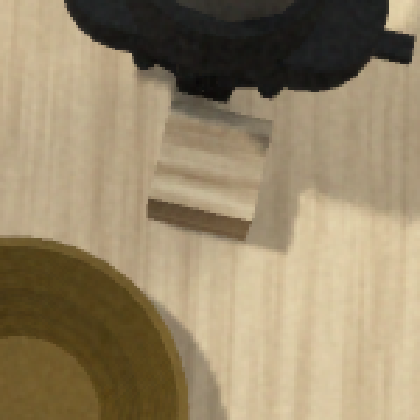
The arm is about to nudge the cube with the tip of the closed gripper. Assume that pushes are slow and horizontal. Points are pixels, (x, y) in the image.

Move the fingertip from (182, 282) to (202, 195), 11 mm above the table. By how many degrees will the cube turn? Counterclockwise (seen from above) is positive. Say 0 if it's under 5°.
0
